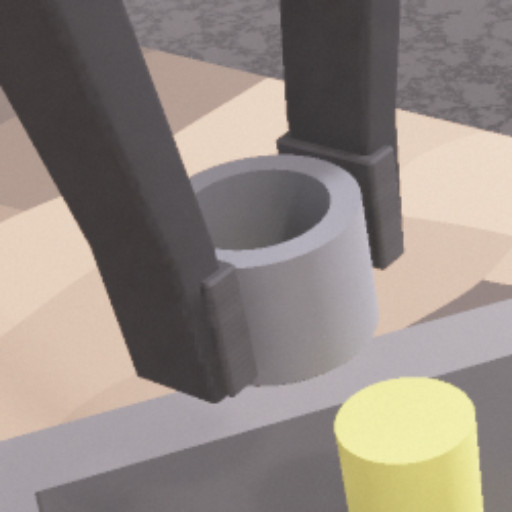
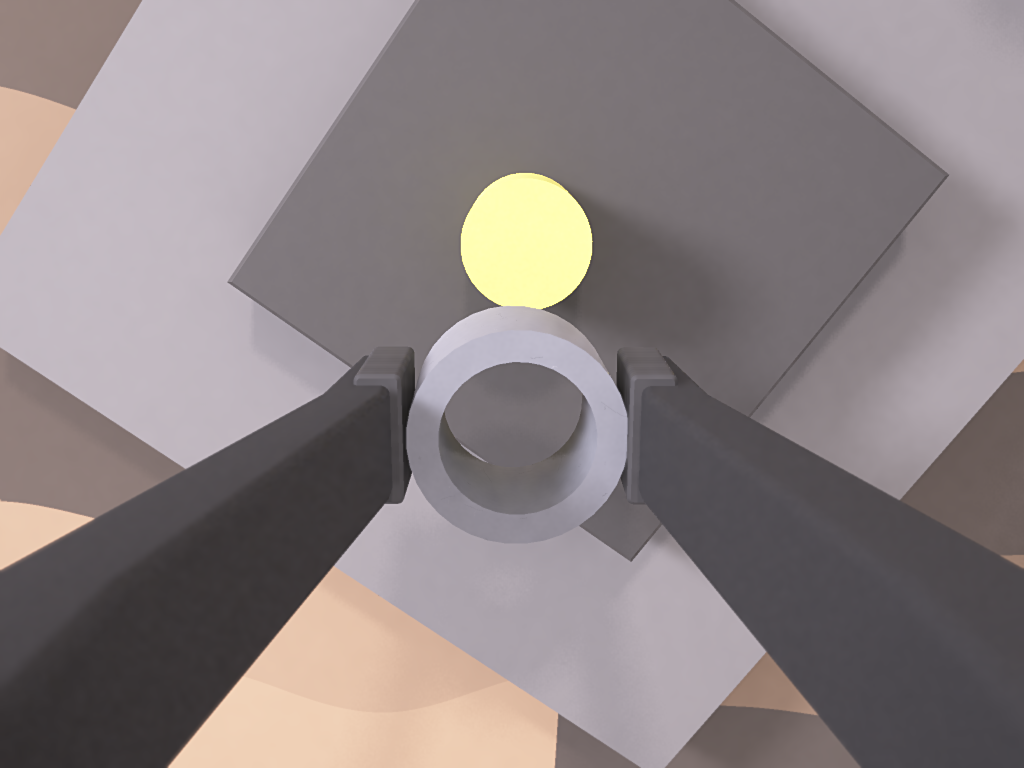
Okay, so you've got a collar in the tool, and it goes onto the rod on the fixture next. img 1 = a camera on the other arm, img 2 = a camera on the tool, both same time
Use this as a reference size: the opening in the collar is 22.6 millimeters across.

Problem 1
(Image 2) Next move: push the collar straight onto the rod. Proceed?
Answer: No. Tilt the collar's tail end 2° left, pivoting on its leading end. Move the collar 2 mm right and 24 mm up in the image. Then slide it straight on.
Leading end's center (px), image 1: [280, 325]
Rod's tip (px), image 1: [404, 419]
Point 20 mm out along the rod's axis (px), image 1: [391, 310]
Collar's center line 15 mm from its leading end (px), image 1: [263, 245]
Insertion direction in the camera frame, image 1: [0.07, 0.75, 0.66]
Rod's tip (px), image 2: [526, 245]
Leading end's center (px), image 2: [512, 401]
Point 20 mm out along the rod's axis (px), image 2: [527, 260]
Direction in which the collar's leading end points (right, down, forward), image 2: [-0.04, -0.23, 0.97]
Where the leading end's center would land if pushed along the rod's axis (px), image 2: [513, 387]
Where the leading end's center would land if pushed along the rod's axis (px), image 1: [289, 370]
